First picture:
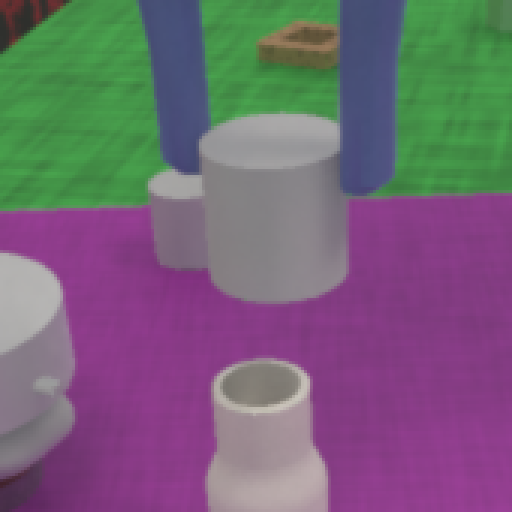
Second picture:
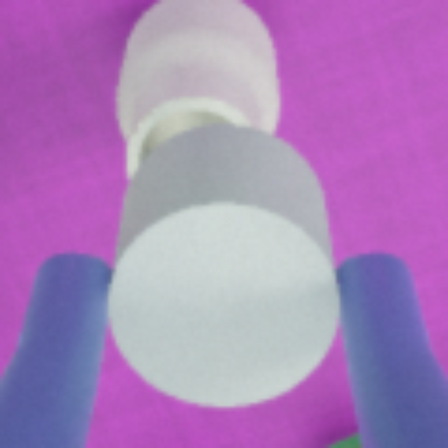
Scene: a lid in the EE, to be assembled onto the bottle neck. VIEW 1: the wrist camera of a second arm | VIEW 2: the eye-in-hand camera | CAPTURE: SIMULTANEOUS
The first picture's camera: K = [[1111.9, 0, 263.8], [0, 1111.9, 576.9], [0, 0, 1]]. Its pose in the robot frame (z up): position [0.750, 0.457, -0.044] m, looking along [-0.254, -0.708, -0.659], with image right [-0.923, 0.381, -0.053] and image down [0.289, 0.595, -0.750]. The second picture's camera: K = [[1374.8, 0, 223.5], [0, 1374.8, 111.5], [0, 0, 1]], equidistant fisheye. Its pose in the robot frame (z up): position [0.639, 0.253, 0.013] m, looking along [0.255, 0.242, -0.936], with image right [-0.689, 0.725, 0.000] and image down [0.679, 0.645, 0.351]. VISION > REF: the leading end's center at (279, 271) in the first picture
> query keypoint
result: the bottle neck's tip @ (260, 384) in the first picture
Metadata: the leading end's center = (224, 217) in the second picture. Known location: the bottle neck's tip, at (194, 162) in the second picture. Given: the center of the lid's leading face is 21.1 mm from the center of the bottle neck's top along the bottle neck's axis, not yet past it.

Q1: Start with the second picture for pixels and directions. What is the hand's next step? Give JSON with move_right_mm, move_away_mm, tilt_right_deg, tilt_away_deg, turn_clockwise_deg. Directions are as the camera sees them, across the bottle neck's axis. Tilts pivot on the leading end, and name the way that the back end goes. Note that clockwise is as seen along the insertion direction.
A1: {"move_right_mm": -3.6, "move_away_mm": 2.2, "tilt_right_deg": 0, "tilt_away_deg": 0, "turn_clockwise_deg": 0}

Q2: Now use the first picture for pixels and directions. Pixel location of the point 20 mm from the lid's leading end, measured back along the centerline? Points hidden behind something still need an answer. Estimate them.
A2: (273, 150)

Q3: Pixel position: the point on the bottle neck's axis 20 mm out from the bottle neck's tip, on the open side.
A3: (254, 280)

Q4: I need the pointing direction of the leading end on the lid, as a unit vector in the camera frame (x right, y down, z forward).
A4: [0.05, 0.75, 0.66]

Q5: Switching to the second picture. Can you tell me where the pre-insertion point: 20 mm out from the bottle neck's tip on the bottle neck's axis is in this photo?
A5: (191, 229)

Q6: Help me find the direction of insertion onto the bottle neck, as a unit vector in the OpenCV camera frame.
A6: [0.00, -0.35, 0.94]

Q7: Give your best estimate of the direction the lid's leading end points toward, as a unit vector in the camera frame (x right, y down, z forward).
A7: [0.00, -0.35, 0.94]

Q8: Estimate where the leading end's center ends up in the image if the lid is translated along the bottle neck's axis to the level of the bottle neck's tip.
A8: (224, 146)

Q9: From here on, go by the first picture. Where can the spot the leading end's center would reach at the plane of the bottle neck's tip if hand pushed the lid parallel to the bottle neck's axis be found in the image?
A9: (284, 382)
